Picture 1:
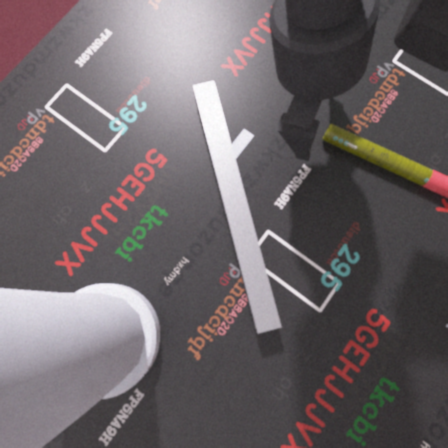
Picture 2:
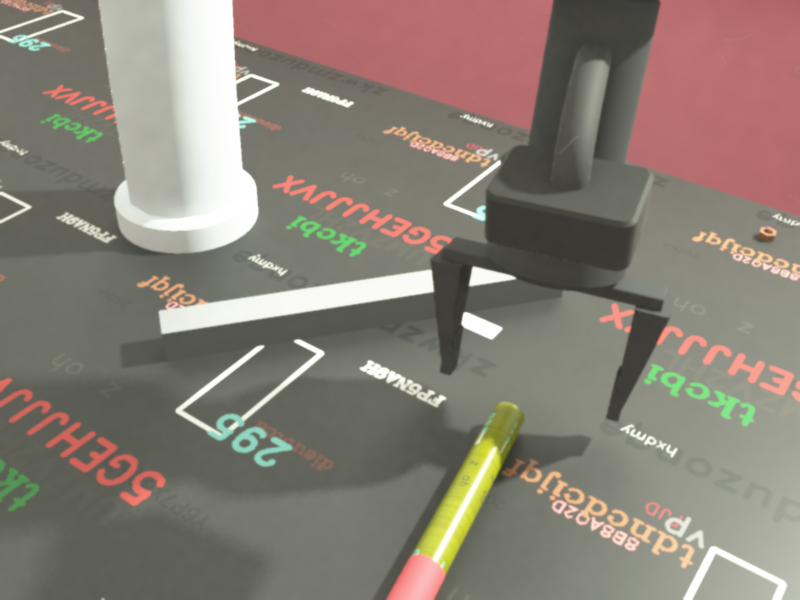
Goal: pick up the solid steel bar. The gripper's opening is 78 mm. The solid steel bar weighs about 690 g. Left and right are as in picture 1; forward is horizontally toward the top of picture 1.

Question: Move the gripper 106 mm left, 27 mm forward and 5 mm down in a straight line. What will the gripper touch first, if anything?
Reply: The solid steel bar
